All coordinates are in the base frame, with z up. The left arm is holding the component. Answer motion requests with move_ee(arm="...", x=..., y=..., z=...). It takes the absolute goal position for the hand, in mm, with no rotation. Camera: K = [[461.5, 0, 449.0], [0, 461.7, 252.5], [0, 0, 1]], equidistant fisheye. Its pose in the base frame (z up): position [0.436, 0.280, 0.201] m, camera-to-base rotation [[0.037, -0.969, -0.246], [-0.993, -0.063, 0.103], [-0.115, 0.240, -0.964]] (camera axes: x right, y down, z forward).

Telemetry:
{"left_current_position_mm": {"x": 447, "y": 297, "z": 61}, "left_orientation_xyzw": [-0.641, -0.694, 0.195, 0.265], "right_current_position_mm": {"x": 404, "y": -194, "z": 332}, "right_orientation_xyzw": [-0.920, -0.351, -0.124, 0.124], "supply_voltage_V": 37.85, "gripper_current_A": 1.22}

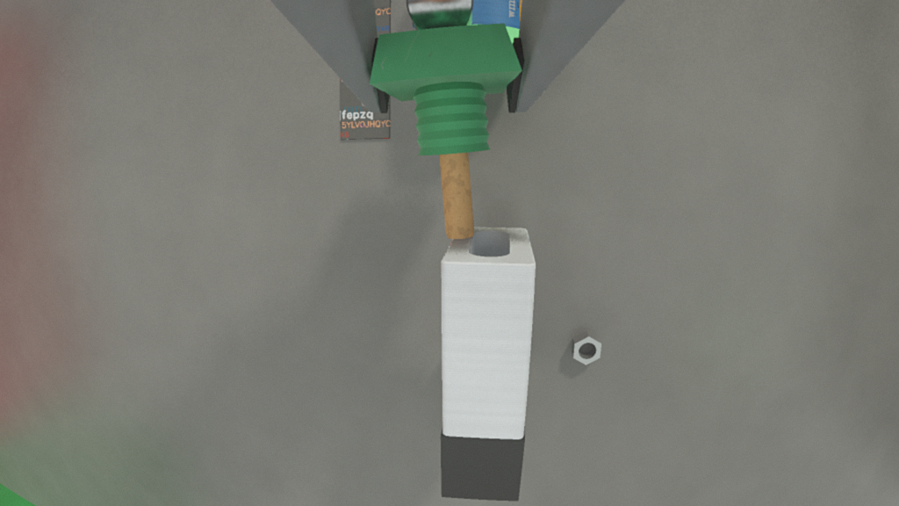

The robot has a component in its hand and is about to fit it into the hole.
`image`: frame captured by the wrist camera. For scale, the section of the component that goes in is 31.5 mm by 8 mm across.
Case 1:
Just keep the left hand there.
move_ee(arm="left", x=447, y=297, z=61)
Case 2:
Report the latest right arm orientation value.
[-0.920, -0.351, -0.124, 0.124]
